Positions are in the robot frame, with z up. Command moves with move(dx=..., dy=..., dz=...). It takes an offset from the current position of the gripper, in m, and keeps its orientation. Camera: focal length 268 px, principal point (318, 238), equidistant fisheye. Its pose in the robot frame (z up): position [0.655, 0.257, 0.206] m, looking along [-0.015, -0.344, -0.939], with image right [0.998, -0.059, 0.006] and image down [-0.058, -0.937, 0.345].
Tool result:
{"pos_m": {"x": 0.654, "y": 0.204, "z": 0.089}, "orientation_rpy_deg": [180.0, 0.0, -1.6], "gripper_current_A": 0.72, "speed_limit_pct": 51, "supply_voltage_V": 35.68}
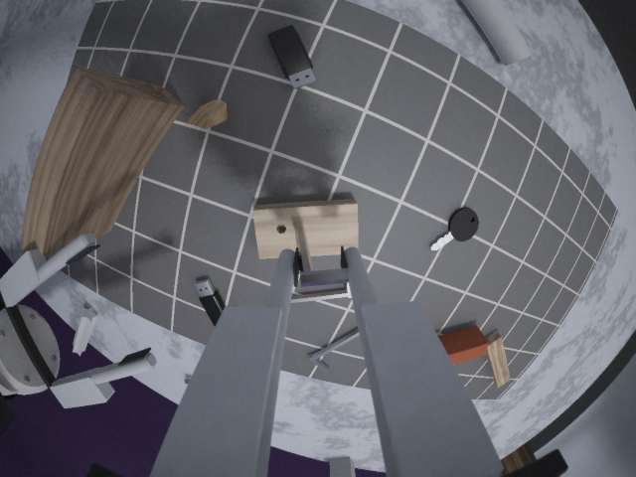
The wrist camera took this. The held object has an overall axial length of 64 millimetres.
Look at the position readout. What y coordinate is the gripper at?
0.204 m

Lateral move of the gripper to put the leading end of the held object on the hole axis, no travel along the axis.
move(dx=-0.011, dy=0.002, dz=0.000)

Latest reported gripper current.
0.72 A
